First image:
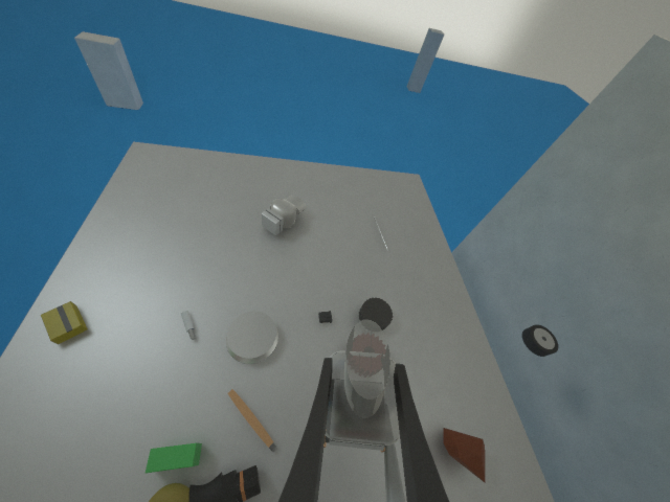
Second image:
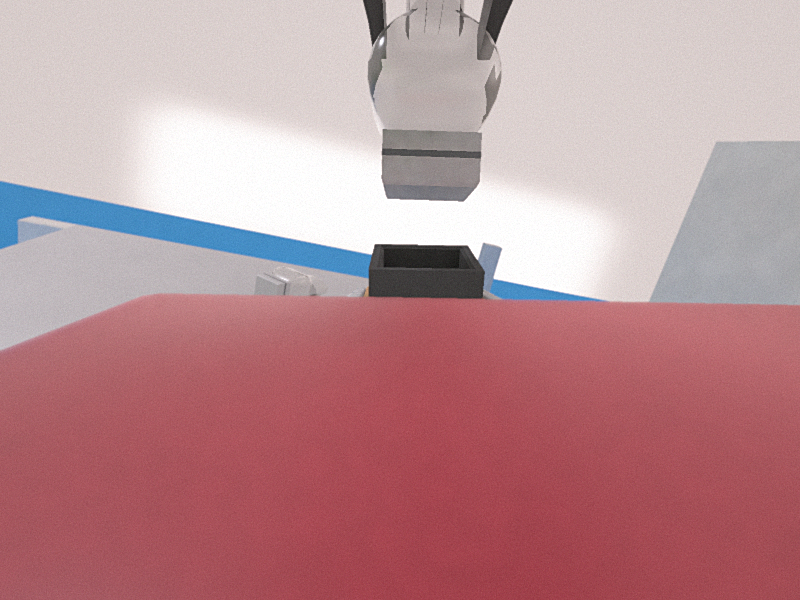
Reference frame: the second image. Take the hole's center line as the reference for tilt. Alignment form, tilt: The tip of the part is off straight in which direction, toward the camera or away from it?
The tip is off straight by 16° toward the camera.

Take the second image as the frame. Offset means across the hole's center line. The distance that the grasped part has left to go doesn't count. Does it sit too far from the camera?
No.

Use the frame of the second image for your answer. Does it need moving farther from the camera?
Yes.
